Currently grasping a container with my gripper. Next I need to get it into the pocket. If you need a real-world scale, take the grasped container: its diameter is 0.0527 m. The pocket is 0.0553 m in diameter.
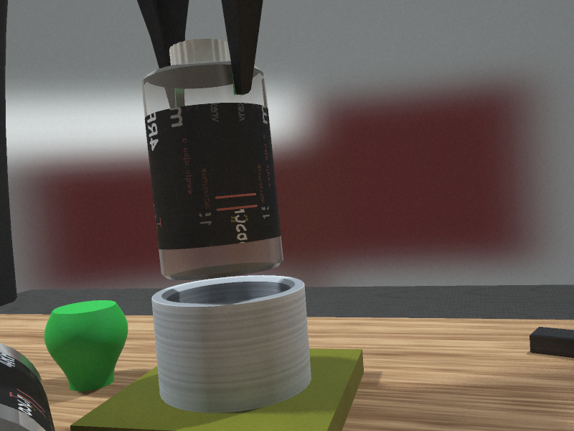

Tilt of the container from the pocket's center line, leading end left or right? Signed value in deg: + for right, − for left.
1
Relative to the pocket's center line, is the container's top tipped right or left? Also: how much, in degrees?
left, 1°
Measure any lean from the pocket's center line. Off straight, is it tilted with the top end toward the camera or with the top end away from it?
Top away
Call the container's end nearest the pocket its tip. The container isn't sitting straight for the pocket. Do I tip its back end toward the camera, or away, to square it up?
Toward
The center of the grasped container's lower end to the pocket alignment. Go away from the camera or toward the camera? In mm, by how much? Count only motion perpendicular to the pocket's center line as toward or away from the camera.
Can't tell exactly from this view: somewhere between 3.0 mm toward and 8.0 mm away. I'd look again from closer, or from another side.
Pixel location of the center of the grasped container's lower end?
[223, 270]
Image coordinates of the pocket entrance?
[229, 288]
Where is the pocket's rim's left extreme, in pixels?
[166, 294]
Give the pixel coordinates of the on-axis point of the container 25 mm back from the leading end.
[217, 213]
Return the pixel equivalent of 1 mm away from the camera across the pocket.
0.4
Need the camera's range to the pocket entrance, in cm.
25.4 cm
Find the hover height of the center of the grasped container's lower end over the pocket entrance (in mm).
9.2 mm
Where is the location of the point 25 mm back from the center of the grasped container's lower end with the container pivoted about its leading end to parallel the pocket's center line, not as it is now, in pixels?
[219, 213]
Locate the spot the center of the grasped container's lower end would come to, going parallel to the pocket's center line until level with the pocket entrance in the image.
[225, 291]
